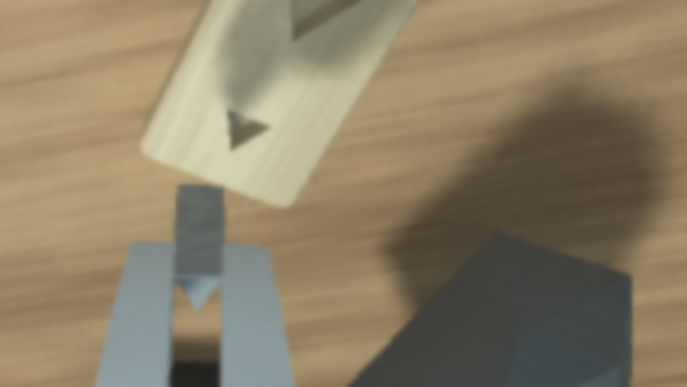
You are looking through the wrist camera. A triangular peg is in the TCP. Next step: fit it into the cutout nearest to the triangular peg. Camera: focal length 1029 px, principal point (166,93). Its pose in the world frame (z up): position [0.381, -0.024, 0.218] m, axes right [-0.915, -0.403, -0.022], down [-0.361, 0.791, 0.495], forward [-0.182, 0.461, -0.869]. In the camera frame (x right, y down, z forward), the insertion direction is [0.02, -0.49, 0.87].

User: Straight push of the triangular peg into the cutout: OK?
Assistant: No. Roll the triangular peg 23° clockwise, as seen from its back end. Move the triangular peg 9 mm right and 1 mm to the near side. Then guide it straight in.

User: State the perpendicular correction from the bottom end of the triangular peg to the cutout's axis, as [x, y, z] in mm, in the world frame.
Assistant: [-7.2, -4.8, 0.0]

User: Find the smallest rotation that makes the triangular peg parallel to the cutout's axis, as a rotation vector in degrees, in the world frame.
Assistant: [0, -1, 0]

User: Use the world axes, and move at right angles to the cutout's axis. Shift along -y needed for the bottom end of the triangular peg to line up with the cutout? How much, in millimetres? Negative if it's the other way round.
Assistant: +5

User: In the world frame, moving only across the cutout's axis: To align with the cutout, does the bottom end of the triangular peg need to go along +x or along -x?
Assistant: -x

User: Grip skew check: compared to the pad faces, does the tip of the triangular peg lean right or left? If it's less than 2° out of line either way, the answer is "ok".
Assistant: ok

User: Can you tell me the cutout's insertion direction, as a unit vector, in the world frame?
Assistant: [0.00, 0.00, -1.00]
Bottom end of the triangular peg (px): (200,195)
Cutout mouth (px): (243,129)
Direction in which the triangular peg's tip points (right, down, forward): [0.04, -0.49, 0.87]
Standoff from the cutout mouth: 20 mm
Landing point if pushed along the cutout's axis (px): (199,135)
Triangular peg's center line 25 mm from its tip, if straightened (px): (201,286)
